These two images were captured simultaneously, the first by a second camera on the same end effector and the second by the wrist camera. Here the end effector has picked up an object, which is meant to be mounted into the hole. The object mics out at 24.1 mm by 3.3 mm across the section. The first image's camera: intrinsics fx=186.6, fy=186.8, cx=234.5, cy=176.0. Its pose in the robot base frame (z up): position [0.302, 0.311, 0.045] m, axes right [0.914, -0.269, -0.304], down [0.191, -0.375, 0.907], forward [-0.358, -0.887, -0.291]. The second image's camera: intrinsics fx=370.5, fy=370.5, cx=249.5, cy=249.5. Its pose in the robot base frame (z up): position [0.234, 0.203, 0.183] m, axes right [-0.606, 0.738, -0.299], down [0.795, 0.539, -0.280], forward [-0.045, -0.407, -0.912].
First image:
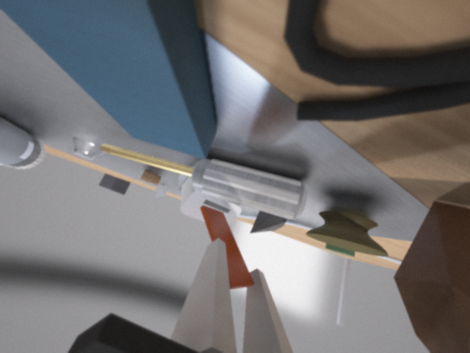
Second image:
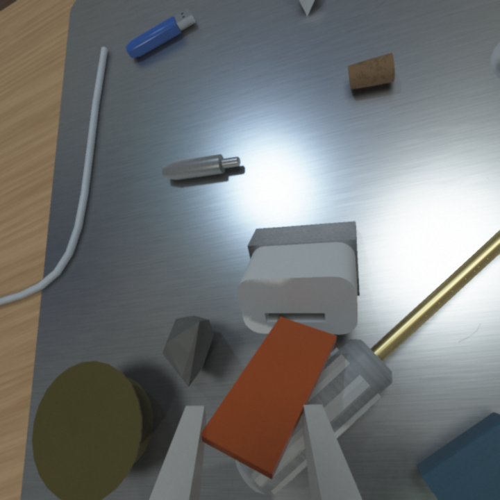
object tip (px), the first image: (212, 209)
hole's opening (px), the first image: (217, 206)
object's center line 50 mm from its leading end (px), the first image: (237, 273)
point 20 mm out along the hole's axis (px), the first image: (220, 225)
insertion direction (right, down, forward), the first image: [-0.19, -0.58, 0.79]
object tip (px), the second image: (307, 328)
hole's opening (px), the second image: (294, 317)
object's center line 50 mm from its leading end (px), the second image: (247, 433)
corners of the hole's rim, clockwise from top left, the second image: (264, 313), (324, 313), (325, 322), (266, 321)
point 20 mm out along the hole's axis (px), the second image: (287, 351)
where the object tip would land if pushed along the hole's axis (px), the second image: (309, 317)
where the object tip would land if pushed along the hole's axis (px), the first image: (211, 204)
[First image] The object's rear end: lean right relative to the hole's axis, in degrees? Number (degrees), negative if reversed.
12
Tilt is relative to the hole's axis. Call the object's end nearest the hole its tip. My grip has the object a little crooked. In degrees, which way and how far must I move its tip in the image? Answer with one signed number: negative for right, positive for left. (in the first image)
-12°
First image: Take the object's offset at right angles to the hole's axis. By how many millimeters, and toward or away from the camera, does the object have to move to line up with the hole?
4.1 mm away from the camera.
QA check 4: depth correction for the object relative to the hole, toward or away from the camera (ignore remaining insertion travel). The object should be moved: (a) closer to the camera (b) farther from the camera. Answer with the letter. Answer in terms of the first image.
b
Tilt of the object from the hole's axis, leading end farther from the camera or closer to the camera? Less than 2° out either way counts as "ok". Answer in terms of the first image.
closer
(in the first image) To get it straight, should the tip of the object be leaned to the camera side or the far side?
Lean it 10° to the far side.
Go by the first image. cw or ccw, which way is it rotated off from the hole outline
cw
